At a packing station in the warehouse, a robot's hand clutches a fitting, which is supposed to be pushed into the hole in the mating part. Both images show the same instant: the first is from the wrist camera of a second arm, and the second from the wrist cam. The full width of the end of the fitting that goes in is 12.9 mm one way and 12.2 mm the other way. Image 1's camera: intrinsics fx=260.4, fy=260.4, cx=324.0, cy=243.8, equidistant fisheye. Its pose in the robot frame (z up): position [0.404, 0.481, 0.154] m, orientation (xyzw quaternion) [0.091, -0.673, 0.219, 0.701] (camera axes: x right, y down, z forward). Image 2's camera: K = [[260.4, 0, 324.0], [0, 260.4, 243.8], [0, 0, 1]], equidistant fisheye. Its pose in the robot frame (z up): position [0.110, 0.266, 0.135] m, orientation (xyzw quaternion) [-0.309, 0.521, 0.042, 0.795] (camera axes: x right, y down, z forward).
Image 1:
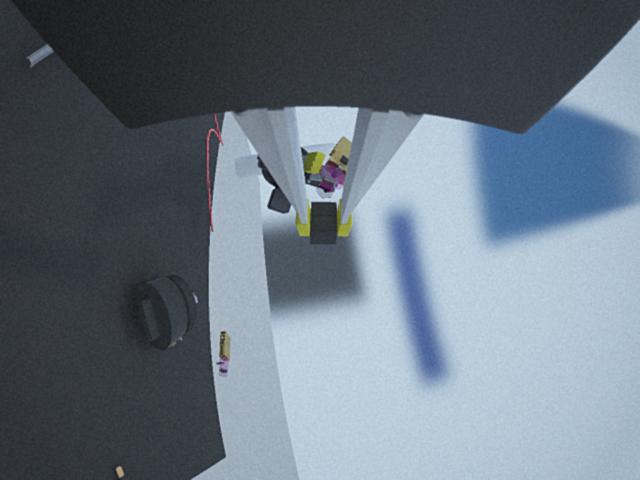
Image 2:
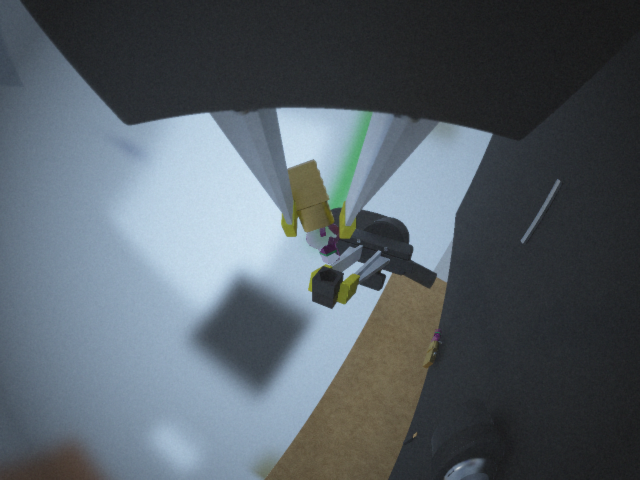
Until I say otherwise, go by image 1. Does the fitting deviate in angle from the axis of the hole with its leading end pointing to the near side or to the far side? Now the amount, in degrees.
near side, 6°
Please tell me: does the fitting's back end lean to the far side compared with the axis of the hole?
yes
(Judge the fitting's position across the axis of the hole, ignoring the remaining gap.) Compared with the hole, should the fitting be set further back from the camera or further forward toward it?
Further back
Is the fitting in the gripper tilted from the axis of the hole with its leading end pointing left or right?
left
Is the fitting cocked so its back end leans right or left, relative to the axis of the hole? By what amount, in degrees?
right, 21°
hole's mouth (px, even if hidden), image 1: [323, 209]
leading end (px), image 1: [323, 192]
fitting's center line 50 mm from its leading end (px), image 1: [345, 156]
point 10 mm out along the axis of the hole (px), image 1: [323, 198]
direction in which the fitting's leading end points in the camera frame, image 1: [-0.36, 0.74, -0.57]
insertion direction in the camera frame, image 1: [0.00, 0.85, -0.53]
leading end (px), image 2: [332, 259]
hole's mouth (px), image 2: [328, 275]
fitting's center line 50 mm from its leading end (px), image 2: [307, 194]
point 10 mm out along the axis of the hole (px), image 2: [329, 264]
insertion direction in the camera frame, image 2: [-0.04, 0.83, 0.56]
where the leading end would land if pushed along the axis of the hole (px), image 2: [331, 272]
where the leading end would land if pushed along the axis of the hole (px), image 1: [323, 205]
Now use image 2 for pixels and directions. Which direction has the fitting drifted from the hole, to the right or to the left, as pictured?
It has drifted to the right.
